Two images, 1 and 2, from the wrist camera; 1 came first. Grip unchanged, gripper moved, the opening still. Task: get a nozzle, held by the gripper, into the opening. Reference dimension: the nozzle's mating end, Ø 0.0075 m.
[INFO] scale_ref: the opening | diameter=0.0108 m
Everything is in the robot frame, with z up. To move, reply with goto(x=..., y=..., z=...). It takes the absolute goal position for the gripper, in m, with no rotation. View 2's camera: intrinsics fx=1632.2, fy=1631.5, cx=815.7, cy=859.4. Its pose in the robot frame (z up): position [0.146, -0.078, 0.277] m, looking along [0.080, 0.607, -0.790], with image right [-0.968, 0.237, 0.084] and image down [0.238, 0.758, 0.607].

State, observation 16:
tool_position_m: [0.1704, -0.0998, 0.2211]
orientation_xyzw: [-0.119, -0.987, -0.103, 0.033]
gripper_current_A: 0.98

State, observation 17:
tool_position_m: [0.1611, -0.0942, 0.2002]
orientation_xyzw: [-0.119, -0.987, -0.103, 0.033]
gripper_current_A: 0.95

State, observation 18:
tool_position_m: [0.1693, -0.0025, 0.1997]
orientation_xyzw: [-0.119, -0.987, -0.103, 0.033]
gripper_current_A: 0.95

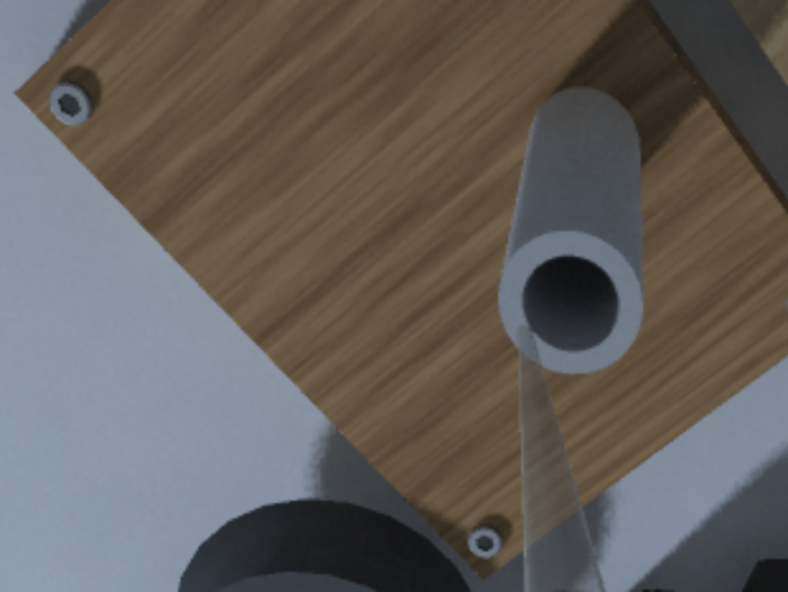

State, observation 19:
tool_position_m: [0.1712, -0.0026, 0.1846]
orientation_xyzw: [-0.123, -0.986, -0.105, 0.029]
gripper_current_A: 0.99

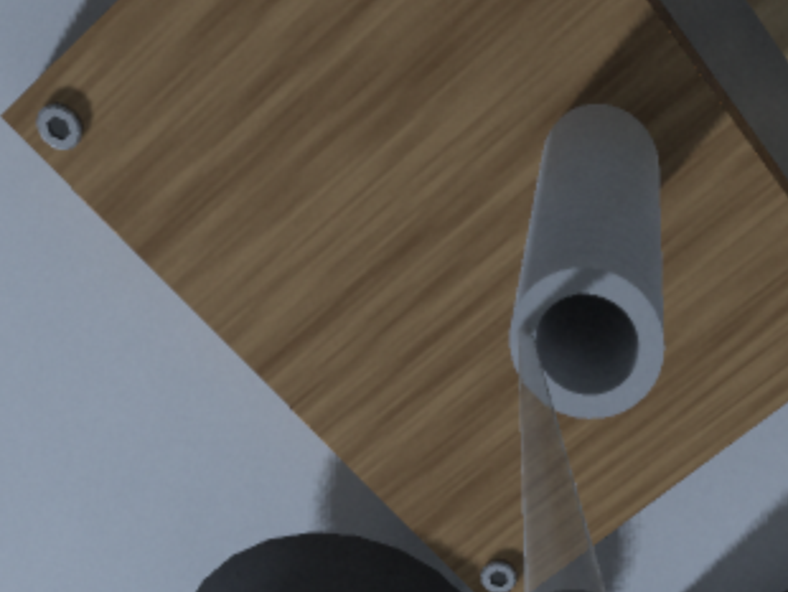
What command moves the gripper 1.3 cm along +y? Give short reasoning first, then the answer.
Now at [0.1712, -0.0026, 0.1846]
Move by [0.0000, 0.0130, 0.0000]
x: 0.1712 + 0.0000 = 0.1712
y: -0.0026 + 0.0130 = 0.0104
z: 0.1846 + 0.0000 = 0.1846
So: goto(x=0.1712, y=0.0104, z=0.1846)
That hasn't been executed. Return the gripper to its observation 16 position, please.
goto(x=0.1704, y=-0.0998, z=0.2211)
